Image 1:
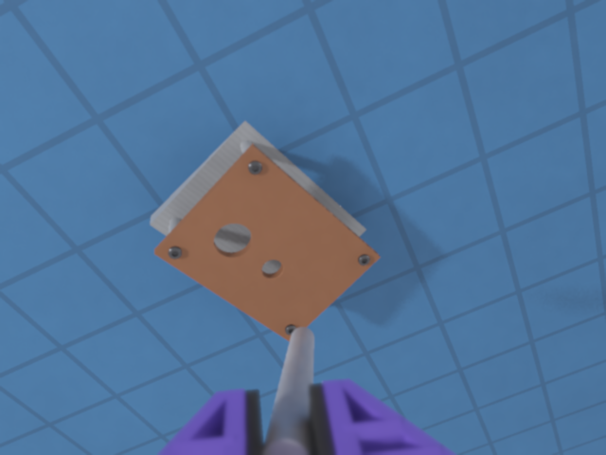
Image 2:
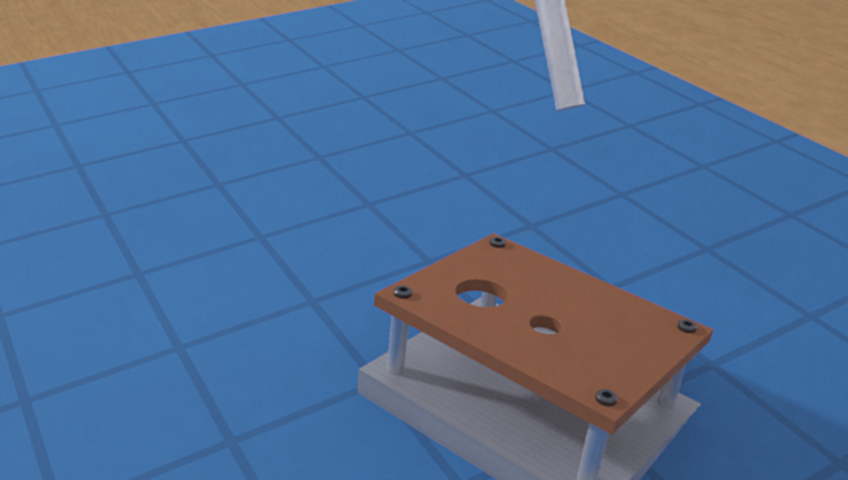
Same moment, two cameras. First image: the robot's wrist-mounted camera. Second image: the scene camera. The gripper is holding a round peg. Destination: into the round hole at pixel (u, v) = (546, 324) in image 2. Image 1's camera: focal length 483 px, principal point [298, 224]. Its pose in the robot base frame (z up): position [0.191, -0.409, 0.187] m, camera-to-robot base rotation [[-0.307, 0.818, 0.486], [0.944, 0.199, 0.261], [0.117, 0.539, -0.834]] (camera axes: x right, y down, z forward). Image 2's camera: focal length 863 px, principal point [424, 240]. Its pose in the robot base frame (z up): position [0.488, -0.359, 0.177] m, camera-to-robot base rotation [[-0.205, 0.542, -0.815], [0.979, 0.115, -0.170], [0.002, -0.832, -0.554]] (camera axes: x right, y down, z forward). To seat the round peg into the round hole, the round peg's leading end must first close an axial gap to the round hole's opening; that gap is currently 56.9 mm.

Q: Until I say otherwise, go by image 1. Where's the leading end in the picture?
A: [302, 338]

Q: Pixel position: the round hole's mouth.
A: [272, 269]

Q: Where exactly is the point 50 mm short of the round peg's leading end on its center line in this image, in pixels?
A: [294, 397]

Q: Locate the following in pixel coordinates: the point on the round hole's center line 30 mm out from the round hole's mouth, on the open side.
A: [287, 313]

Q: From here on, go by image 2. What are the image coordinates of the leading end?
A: [570, 107]

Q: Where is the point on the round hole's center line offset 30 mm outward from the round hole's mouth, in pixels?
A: [565, 224]

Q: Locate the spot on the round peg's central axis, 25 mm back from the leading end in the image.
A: [551, 8]

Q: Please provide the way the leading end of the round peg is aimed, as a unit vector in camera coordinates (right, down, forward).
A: [0.19, 0.98, 0.02]

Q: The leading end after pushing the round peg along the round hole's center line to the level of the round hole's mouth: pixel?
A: [535, 302]

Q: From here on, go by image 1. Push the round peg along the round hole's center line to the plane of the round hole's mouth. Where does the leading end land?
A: [270, 246]

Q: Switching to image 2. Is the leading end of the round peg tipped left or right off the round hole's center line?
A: Right

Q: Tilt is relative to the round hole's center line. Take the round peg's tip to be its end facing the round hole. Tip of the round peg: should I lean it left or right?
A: Left.

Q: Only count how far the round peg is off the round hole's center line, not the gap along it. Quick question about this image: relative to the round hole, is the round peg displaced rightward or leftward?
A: It's displaced leftward.

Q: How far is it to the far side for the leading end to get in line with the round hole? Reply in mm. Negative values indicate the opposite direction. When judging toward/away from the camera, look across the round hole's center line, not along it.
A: -10

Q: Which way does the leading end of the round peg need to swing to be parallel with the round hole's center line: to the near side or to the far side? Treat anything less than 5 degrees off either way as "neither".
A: Far side

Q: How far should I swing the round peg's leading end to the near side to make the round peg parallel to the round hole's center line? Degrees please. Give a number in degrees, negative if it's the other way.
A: -23

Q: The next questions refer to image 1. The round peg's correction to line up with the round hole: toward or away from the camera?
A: Away

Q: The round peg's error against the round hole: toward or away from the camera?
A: Toward
